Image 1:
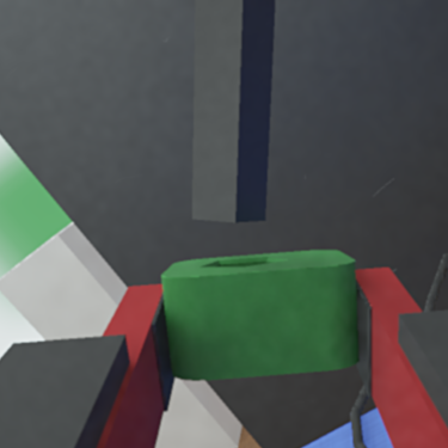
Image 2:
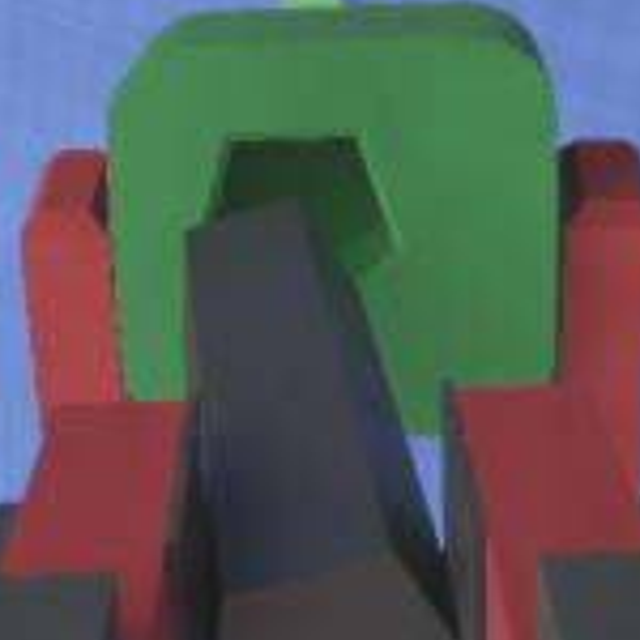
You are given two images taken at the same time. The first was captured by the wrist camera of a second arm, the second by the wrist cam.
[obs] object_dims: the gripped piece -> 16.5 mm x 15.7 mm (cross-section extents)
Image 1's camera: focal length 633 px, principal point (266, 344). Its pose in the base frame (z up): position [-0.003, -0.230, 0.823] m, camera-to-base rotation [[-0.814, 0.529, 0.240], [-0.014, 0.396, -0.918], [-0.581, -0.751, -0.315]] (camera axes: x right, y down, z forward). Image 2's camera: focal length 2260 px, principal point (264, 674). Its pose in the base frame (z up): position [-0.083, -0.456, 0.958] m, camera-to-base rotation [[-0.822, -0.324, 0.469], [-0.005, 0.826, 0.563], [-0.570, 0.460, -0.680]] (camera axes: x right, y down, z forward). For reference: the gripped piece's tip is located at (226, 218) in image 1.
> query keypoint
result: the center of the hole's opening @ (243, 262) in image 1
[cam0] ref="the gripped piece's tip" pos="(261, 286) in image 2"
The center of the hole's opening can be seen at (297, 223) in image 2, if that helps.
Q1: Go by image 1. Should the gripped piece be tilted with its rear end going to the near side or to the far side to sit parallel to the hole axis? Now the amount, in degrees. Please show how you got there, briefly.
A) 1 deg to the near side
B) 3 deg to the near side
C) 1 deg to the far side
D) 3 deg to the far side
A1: If it were straight, the gripped piece would be seen about 88° from end-on
It's seen about 85° from end-on
Its rear end leans 88 - 85 = 3° to the near side, so its tip points to the far side
Answer: D

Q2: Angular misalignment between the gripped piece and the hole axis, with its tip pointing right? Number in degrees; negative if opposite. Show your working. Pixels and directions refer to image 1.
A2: Tip at (226, 218)
30 mm back along its center line: (231, 74)
If it were straight, that would be at (214, 75)
The difference has a component of 16.7 px right
At about 4.72 px/mm, that's 16.7 / 4.72 = 3.5 mm
Its rear end leans asin(3.5 / 30) = 7° that way, so its tip points left
Answer: -7

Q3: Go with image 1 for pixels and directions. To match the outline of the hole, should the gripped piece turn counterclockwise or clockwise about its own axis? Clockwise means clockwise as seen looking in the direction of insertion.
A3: Clockwise

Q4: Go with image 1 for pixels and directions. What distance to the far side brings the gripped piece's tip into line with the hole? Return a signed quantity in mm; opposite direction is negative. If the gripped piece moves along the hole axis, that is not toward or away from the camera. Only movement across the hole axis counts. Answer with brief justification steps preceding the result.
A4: Image 1: tip at (226, 218), hole at (243, 262)
Image 2: tip at (261, 286), hole at (297, 223)
Let g be the gap along the axis, d the offset away from image 1's camera, and s the offset to the right in image 1
s ≈ -2.9 mm
In image 1 it looks 9.9 mm out along the axis: 0.99 g + 0.1 d = 9.9
In image 2 it looks 6.0 mm out along the axis: 0.23 g - 0.94 d - 0.26 s = 6.0
Solving: g = 10.3 mm, d = -3.1 mm
Answer: 3.1
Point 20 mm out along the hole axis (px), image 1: (235, 173)
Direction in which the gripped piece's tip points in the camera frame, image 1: [-0.05, 0.96, 0.27]
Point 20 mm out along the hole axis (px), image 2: (286, 278)
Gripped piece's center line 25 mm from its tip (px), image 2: (280, 380)
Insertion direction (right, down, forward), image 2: [0.06, -0.41, 0.91]
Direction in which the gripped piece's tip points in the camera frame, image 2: [-0.06, -0.45, 0.89]
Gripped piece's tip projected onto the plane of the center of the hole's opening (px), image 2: (268, 258)
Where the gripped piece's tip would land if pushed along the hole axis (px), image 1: (230, 264)

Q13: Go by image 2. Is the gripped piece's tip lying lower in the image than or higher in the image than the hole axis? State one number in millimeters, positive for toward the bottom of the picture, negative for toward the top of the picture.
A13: 3.3
